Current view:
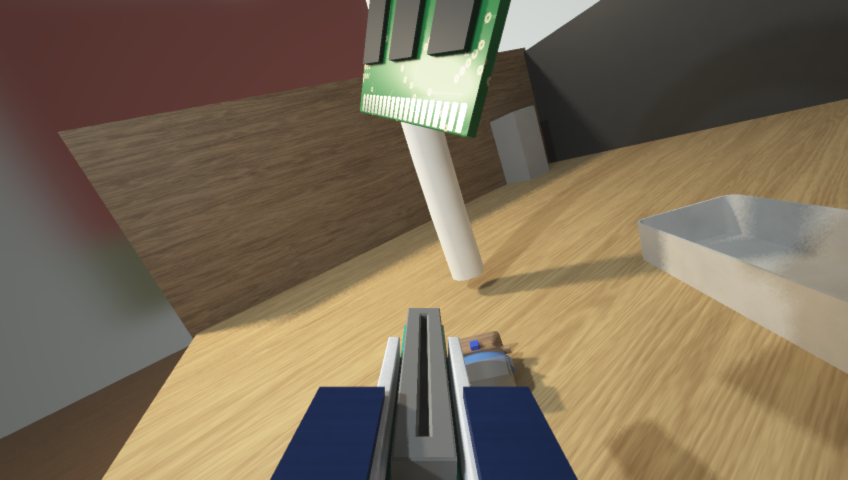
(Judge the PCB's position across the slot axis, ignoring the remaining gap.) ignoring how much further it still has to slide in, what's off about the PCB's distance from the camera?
it's too close
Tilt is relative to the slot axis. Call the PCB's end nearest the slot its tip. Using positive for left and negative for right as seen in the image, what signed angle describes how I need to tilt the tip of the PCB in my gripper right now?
-11°
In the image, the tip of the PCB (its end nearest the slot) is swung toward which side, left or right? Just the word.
left
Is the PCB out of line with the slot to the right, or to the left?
left
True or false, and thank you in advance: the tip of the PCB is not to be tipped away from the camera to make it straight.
True
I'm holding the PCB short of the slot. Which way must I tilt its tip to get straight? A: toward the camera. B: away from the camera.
A
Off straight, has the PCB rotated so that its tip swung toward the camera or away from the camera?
Away from the camera
